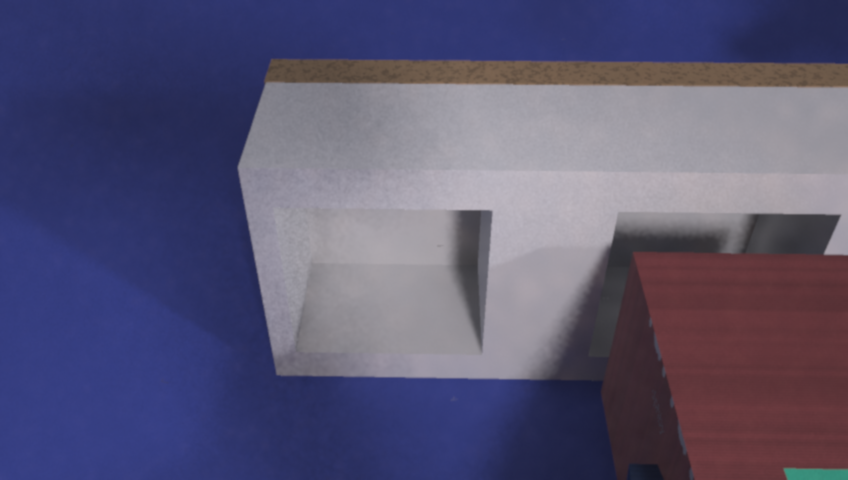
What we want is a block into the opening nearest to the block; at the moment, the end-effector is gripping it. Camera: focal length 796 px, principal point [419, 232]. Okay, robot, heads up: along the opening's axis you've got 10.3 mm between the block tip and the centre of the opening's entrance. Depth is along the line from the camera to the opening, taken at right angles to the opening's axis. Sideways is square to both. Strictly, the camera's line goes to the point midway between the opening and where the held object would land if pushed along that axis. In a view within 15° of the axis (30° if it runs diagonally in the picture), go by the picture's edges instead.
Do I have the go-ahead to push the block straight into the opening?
Yes. It's lined up and straight, so slide it straight in.
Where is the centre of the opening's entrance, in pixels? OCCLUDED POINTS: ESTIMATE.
[704, 291]
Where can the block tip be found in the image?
[717, 326]
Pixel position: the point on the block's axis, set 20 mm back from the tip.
[745, 406]
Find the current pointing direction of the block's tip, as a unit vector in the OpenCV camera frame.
[0.02, -0.65, 0.76]
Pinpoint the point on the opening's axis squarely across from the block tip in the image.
[716, 327]
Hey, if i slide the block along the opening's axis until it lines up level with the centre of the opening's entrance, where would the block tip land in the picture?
[704, 290]
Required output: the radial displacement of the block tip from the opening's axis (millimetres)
0 mm
